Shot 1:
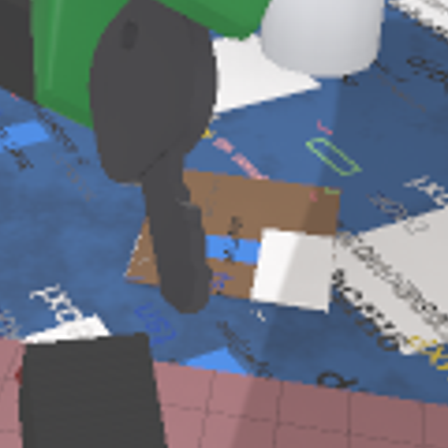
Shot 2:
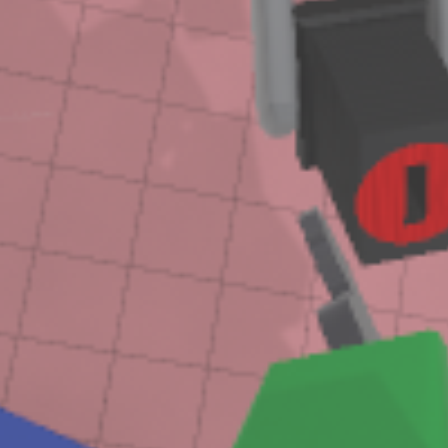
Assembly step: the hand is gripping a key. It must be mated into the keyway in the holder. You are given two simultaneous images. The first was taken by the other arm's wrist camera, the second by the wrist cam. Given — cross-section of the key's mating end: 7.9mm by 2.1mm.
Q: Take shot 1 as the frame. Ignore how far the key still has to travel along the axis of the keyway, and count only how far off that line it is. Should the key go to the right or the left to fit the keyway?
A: It should go to the left.
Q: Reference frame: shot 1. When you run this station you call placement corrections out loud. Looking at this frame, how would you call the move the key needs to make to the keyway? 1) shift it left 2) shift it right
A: 1
